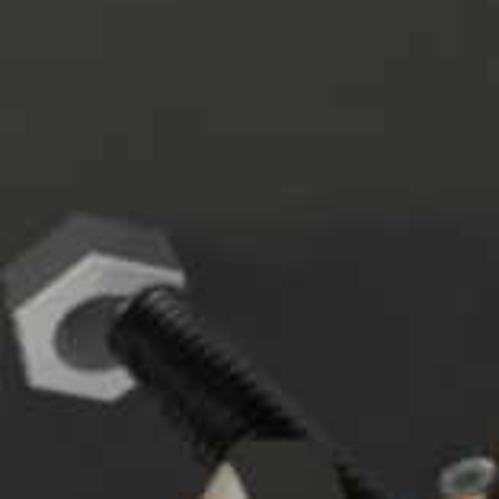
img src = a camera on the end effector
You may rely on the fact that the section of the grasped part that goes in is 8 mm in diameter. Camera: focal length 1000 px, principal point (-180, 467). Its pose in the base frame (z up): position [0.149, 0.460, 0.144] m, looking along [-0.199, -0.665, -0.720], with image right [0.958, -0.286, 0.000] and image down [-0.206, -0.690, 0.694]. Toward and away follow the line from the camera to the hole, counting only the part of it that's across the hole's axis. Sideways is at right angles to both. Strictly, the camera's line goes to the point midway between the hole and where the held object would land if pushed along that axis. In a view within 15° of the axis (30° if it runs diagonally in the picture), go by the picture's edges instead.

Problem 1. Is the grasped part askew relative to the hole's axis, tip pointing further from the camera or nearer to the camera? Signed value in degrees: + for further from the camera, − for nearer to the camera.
-8
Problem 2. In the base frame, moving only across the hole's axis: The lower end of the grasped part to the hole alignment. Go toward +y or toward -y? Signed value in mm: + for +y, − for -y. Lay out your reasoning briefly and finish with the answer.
Move to the right ≈ -3.9 mm, along [0.98, 0.18, 0.00]
Move further from the camera ≈ 6.6 mm, along [0.18, -0.98, 0.00]
y: -3.9 × 0.18 + 6.6 × -0.98 = -7.2 mm
So: -7.2
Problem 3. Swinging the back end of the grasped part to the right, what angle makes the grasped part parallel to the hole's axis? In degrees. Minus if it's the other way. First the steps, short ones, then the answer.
Tip at (145, 319)
10 mm back along its center line: (209, 392)
If it were straight, that would be at (175, 395)
The difference has a component of 33.6 px to the right
At about 13.63 px/mm, that's 33.6 / 13.63 = 2.5 mm
Its back end leans asin(2.5 / 10) = 14° that way, so its tip points to the left
So: -14
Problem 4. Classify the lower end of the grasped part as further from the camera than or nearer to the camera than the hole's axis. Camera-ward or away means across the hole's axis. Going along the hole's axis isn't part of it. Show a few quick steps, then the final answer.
Tip at (145, 319), hole at (102, 334)
Gap along the axis ≈ 8.2 mm
Pushed straight in, it lands at (124, 266)
Its miss has a component of 55.5 px nearer to the camera
Scale that way ≈ 8.44 px/mm
Offset = 55.5 / 8.44 = 6.6 mm
So: nearer
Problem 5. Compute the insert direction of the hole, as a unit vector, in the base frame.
[0.00, 0.00, -1.00]
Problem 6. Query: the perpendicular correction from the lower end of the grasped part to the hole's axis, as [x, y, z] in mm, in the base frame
[-2.7, -7.2, 0.0]
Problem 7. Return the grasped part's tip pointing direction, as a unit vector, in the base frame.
[-0.27, 0.08, -0.96]
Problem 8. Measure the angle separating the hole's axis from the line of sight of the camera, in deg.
39 deg
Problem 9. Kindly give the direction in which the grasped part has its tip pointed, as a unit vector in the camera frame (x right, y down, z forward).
[-0.28, -0.67, 0.69]
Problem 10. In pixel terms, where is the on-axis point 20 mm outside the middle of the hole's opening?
(152, 480)
